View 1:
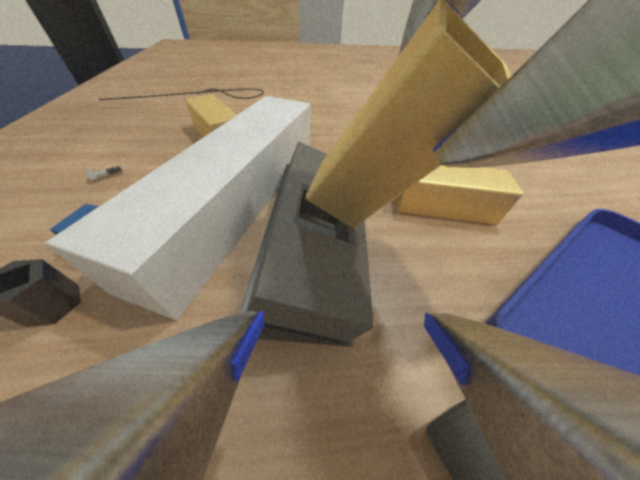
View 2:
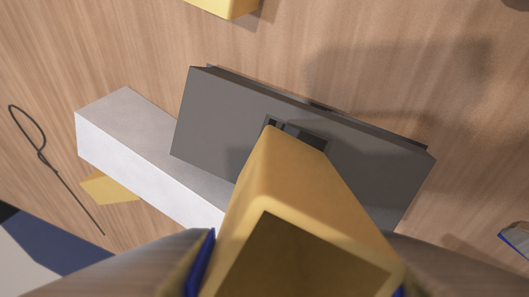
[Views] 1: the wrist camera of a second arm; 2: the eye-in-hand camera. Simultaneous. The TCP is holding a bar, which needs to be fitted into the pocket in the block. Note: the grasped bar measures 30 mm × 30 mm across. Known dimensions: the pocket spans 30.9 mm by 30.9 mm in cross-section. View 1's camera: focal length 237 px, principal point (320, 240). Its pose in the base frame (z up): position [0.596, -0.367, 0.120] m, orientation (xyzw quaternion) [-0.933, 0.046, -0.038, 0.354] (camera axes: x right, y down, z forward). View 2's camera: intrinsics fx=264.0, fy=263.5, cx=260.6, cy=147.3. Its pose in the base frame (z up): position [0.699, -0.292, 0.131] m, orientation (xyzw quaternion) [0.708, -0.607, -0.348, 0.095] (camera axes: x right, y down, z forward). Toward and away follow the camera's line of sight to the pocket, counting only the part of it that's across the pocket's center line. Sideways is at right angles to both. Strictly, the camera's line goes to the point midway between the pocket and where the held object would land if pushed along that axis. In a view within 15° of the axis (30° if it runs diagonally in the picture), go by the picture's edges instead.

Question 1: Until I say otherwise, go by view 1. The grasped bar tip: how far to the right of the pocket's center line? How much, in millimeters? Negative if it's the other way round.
0

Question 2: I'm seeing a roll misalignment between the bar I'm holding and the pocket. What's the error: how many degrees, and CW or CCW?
8° CW

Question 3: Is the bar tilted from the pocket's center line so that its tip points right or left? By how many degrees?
Left, 9°

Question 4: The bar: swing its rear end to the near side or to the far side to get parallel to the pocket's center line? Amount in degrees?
Far side, 11°

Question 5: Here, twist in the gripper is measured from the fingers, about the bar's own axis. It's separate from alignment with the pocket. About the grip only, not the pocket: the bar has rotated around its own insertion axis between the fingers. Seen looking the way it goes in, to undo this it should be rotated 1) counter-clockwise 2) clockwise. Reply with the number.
1
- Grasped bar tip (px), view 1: (338, 193)
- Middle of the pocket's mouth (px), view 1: (326, 212)
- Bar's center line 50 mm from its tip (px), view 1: (412, 118)
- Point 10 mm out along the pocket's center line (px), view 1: (334, 199)
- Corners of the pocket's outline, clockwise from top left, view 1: (304, 186), (350, 204), (351, 241), (297, 221)
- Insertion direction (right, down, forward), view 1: [-0.40, 0.59, 0.70]
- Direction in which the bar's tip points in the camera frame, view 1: [-0.46, 0.38, 0.80]
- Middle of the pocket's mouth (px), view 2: (286, 158)
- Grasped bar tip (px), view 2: (280, 167)
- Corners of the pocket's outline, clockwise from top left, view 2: (268, 118), (328, 142), (304, 196), (250, 172)
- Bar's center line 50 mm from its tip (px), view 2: (286, 226)
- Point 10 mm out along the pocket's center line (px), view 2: (282, 164)
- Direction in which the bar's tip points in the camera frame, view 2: [0.04, -0.24, 0.97]
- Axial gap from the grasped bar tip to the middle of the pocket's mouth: 15 mm
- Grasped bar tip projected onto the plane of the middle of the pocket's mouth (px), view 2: (287, 158)
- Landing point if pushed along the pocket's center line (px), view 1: (326, 212)
